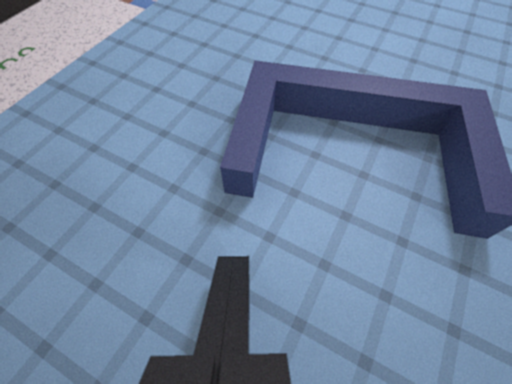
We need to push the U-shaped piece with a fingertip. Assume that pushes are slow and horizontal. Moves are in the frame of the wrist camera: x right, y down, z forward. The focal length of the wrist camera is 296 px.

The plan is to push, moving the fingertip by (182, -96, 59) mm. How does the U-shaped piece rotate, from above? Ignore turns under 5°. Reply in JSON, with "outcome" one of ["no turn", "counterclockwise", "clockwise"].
{"outcome": "counterclockwise"}

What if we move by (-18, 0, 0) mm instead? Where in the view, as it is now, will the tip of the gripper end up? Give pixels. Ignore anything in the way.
(199, 270)

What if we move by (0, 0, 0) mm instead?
(234, 270)
